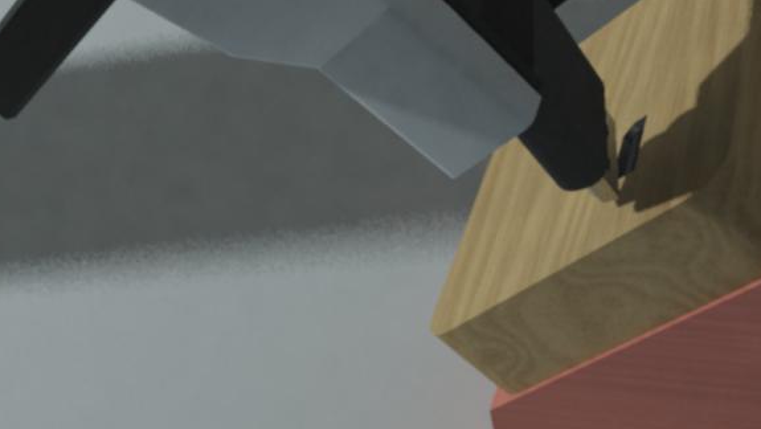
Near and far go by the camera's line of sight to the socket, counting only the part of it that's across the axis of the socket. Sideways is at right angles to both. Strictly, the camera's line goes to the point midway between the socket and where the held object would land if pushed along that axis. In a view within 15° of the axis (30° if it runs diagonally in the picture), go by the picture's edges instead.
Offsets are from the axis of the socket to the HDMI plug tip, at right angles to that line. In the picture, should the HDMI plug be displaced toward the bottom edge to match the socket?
No
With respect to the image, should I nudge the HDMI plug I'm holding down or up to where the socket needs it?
up
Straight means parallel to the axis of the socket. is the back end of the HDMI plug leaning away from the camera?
no
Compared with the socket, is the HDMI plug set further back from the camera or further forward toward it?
Further forward
